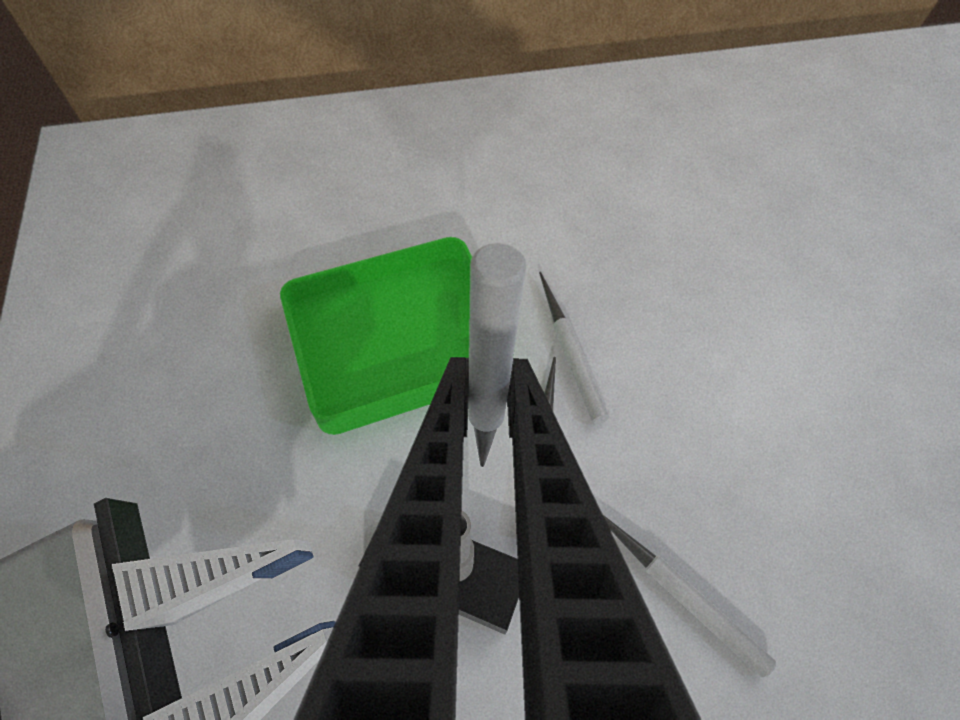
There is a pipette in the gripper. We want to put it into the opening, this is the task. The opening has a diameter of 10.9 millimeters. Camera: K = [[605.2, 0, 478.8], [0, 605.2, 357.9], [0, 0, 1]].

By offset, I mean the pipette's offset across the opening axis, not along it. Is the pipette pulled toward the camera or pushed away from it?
pushed
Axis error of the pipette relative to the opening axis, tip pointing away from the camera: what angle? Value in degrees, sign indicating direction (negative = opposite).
0
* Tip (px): (482,464)
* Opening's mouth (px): (453,525)
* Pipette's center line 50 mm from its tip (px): (486,408)
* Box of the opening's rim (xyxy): [440, 512, 467, 538]
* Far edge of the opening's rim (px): (454,512)
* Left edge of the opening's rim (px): (440,525)
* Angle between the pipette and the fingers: 67°
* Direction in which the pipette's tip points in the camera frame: [-0.02, 0.50, 0.87]
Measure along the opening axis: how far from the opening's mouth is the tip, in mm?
Unclear from nearly end-on: probably 20 to 47 mm. A look from the side would settle it.
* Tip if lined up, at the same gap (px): (452,500)
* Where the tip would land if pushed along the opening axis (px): (480,493)
